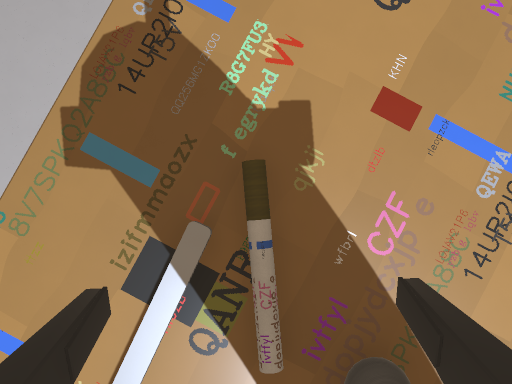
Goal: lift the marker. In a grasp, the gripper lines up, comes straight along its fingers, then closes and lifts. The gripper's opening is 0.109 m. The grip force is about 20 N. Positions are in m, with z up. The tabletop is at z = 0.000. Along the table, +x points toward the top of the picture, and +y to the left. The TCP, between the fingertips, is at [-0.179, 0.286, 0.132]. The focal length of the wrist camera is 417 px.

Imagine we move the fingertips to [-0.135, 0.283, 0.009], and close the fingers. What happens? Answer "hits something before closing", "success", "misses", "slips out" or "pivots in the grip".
success

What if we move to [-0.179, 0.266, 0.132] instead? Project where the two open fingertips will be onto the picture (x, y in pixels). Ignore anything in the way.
[163, 299] and [449, 290]

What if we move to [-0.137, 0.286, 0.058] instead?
[155, 197] and [349, 191]

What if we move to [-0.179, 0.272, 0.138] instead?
[141, 303] and [439, 293]

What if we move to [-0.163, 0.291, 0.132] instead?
[96, 258] and [381, 249]
